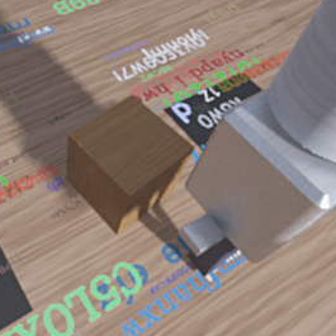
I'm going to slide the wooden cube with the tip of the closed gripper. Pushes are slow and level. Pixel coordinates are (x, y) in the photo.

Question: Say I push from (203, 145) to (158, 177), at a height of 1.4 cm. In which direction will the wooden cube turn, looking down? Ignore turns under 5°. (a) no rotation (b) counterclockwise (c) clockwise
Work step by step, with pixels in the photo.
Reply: In the photo, it goes mostly left.
The center of mass is at (124, 164). Projected to the push's height, it's at (121, 175).
The push's line passes below the center of mass.
Pushing left, below the center of mass, turns it clockwise.
Answer: c
